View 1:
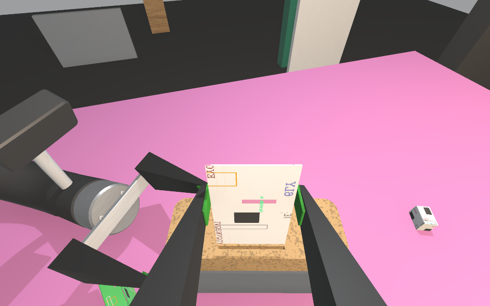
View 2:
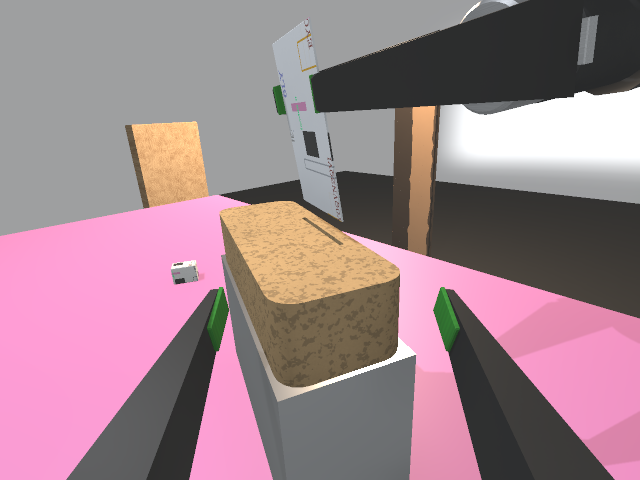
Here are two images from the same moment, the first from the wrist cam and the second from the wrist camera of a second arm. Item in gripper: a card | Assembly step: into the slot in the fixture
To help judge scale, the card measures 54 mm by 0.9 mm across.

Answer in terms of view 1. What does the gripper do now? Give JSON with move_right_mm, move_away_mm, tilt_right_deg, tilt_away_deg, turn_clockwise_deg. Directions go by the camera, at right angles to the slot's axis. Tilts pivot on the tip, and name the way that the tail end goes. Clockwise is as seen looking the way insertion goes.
{"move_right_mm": 0.6, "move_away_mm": 1.0, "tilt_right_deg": 1, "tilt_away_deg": -8, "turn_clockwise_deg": 0}
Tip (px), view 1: (251, 243)
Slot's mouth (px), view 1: (251, 247)
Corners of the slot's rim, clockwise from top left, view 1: (218, 245), (284, 246), (284, 249), (218, 248)
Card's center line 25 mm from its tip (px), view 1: (251, 226)
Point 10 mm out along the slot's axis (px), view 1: (251, 243)
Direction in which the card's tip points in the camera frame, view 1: [0.00, 0.77, 0.64]
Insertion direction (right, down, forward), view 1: [-0.01, 0.67, 0.75]
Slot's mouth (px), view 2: (320, 229)
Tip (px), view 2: (321, 209)
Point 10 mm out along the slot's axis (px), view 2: (319, 212)
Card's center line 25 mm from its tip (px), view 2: (313, 164)
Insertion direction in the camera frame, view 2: [0.05, 0.94, 0.34]
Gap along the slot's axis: 12 mm
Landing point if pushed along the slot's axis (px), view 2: (322, 229)
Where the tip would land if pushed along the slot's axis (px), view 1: (250, 248)
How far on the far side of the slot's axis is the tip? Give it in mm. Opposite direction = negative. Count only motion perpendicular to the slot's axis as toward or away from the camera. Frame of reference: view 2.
0
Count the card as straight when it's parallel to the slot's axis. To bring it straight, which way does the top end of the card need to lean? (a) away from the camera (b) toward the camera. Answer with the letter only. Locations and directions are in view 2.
a
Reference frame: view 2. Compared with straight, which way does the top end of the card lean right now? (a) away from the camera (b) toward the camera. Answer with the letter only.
b
